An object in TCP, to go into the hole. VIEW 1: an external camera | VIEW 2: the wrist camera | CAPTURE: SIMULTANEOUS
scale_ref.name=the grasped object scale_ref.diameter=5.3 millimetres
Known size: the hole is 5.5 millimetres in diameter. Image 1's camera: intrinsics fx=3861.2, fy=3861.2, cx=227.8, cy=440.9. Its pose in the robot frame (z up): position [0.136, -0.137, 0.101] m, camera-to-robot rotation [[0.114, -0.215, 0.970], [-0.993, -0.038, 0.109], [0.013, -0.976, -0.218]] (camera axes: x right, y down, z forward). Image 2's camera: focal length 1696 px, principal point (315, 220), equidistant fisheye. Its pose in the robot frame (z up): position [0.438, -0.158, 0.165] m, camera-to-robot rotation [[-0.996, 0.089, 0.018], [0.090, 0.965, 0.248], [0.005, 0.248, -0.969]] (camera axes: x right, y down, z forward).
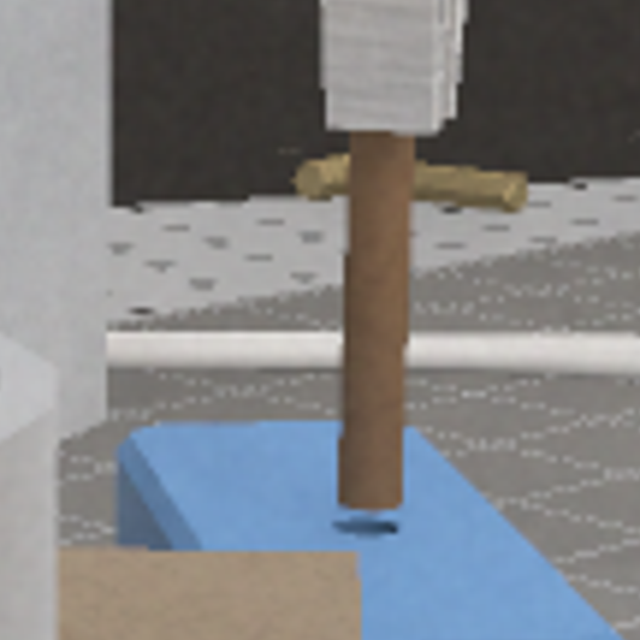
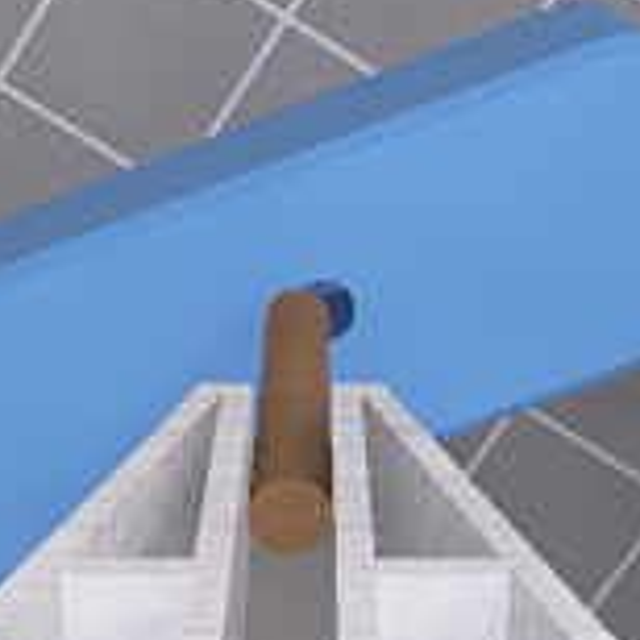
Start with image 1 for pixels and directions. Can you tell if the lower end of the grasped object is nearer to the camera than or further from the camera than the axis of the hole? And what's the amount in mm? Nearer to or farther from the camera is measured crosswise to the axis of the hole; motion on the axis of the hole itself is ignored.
2.3 mm further

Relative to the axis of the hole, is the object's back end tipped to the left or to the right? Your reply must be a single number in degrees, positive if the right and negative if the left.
+1
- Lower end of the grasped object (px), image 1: (369, 503)
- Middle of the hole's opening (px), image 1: (366, 527)
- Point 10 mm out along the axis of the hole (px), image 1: (368, 407)
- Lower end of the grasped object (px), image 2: (297, 317)
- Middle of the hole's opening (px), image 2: (323, 310)
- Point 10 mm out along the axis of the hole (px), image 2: (324, 348)
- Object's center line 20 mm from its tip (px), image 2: (294, 396)
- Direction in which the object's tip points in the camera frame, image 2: [0.00, -0.24, 0.97]
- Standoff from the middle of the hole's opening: 1.4 mm
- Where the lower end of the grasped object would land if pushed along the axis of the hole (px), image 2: (297, 312)
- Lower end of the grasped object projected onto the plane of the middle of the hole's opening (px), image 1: (368, 520)

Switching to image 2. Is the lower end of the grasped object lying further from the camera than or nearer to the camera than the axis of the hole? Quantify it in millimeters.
0.1 mm further
